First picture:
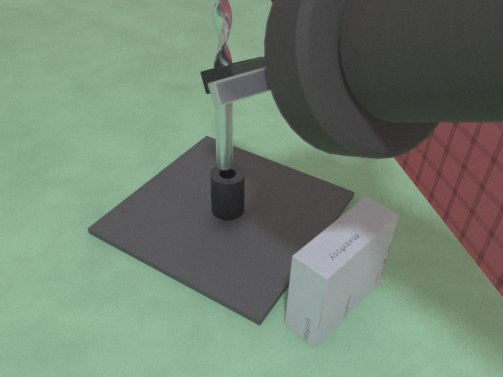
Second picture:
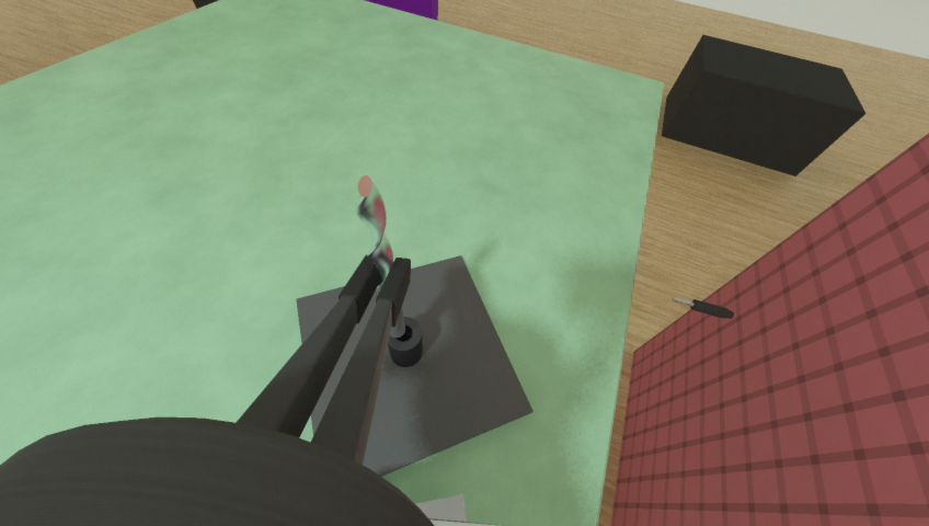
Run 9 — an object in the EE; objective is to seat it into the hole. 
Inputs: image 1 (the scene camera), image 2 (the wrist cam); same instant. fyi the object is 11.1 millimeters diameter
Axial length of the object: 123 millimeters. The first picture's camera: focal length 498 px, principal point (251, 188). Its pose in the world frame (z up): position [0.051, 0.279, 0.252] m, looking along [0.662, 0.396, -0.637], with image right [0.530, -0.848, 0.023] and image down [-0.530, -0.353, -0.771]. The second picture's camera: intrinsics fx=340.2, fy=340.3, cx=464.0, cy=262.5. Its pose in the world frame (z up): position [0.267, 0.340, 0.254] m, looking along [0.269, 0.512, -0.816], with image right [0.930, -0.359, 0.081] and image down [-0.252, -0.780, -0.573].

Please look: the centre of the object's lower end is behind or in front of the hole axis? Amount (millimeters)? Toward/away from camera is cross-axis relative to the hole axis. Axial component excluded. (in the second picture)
In front, 0.9 mm
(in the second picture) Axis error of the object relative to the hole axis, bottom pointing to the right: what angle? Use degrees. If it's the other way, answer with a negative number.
0
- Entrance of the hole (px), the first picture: (227, 173)
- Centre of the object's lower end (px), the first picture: (224, 166)
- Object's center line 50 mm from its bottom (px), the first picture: (223, 101)
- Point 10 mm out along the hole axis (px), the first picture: (227, 161)
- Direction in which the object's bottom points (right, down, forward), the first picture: [-0.02, 0.77, 0.64]
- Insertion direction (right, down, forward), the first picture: [-0.02, 0.77, 0.64]
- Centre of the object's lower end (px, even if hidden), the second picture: (396, 330)
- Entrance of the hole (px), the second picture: (403, 333)
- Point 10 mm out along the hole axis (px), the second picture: (402, 326)
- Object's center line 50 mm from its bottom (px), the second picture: (388, 291)
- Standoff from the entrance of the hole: 8.9 mm
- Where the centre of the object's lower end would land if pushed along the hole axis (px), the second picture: (398, 335)
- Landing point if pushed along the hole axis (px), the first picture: (225, 176)
